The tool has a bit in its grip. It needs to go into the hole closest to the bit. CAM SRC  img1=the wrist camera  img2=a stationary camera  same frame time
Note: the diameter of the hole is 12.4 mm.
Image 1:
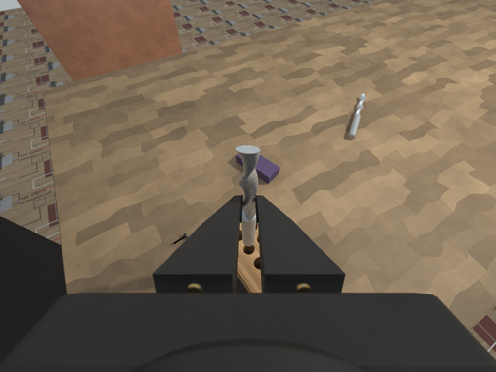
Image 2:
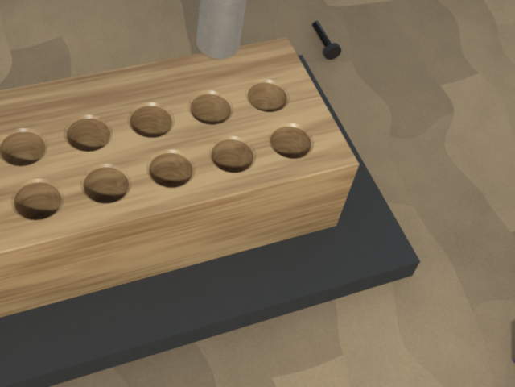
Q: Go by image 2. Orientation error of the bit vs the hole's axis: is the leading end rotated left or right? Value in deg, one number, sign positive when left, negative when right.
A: 0
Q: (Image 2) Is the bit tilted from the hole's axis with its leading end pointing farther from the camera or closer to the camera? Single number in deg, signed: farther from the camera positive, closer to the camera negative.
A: 0
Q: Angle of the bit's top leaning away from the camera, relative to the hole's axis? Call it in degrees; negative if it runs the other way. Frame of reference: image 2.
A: 0
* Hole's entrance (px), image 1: (248, 248)
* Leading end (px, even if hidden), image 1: (248, 240)
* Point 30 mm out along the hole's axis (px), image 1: (248, 238)
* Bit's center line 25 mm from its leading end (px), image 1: (248, 230)
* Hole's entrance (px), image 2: (210, 107)
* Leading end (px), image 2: (217, 46)
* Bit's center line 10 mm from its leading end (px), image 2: (220, 19)
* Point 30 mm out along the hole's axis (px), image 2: (219, 33)
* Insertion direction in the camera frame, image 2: [-0.13, 0.58, 0.80]
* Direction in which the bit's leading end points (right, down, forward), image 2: [-0.13, 0.58, 0.80]
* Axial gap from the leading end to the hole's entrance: 25.1 mm
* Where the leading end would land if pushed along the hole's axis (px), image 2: (210, 107)
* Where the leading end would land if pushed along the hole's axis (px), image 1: (248, 248)
